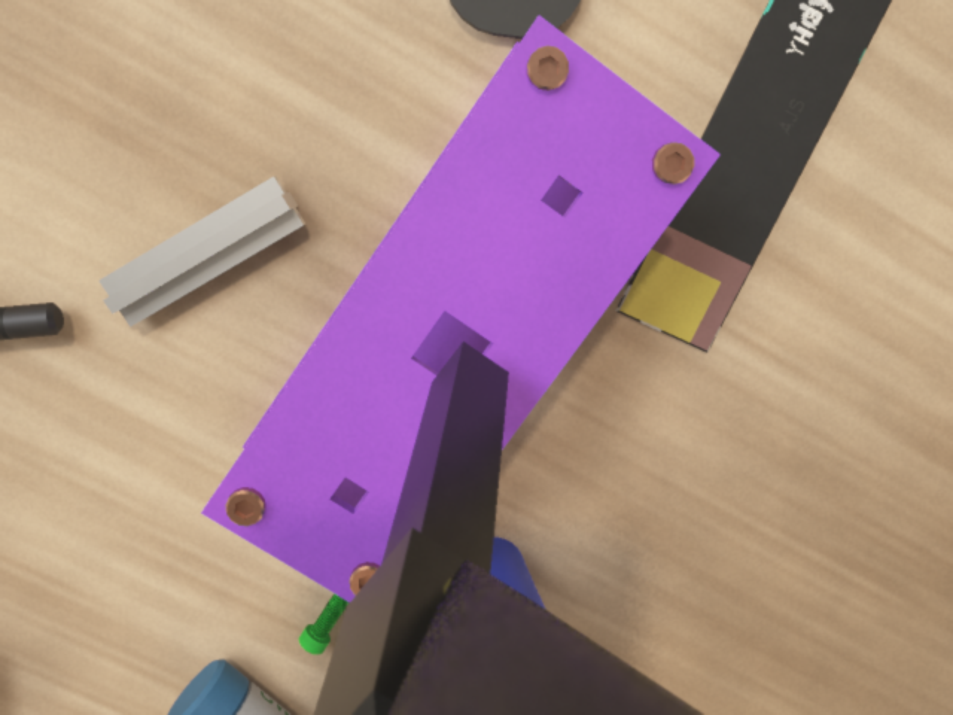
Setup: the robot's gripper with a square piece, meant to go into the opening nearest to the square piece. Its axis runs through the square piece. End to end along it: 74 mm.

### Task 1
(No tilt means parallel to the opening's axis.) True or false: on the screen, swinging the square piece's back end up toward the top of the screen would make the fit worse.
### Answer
False

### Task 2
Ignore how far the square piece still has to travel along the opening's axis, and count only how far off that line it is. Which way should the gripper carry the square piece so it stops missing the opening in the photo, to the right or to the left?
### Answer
It should carry it to the left.

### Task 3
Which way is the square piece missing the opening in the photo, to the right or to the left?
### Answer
It's missing it to the right.

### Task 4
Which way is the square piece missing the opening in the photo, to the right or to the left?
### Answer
It's missing it to the right.

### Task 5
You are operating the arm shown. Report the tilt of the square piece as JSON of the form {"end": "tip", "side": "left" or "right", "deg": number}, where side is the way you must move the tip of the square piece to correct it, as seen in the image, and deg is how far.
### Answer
{"end": "tip", "side": "left", "deg": 7}

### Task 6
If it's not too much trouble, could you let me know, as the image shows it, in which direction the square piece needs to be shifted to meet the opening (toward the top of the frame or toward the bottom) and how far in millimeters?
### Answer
Toward the top of the frame, 2 mm
